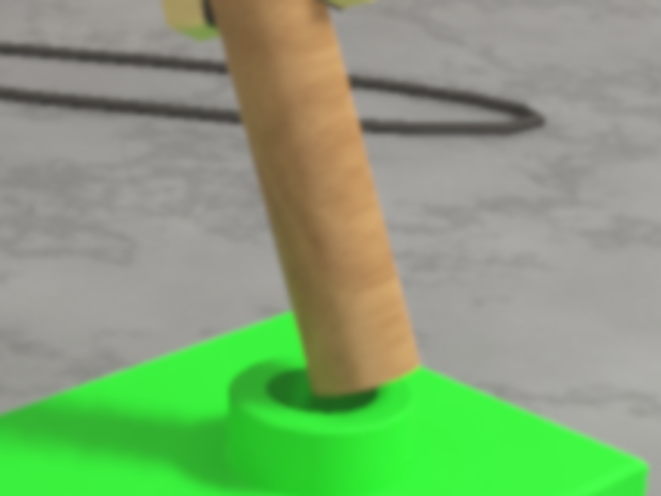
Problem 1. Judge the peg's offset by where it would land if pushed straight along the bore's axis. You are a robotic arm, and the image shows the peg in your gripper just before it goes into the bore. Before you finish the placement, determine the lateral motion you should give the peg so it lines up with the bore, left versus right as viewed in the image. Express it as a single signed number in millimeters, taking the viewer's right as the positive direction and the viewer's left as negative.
-5 mm

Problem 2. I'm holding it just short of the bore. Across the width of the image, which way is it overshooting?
To the right.

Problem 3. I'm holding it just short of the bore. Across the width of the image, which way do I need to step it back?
To the left.

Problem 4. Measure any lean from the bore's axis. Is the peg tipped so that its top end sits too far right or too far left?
left

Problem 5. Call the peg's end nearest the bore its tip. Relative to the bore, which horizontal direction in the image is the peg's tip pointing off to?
Right

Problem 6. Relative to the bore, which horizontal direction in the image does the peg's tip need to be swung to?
Left

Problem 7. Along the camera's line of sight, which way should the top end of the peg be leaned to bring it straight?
Toward the camera

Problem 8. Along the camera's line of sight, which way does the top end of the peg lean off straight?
Away from the camera
